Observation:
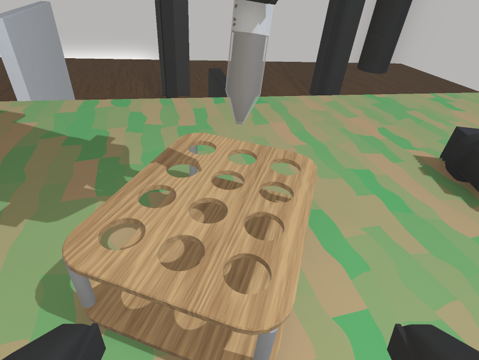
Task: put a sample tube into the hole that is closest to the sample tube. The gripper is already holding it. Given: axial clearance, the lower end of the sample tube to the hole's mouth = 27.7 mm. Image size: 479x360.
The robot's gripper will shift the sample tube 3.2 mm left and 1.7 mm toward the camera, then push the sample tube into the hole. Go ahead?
Not yet. Tilt the sample tube's top 2.4° left and 11.3° toward the camera, pivoting on its tip. Then make that move, and slide it straight in.
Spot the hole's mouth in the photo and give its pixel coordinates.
[227, 179]
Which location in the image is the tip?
[239, 123]
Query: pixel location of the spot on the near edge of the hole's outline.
[226, 189]
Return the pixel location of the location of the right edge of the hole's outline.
[244, 180]
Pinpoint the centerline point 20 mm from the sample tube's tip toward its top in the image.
[245, 72]
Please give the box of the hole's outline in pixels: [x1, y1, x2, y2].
[210, 170, 244, 189]
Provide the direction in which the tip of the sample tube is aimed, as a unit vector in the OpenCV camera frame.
[-0.12, 0.91, 0.40]
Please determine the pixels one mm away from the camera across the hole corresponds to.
1.2
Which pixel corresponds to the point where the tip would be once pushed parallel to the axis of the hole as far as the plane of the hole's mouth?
[234, 178]
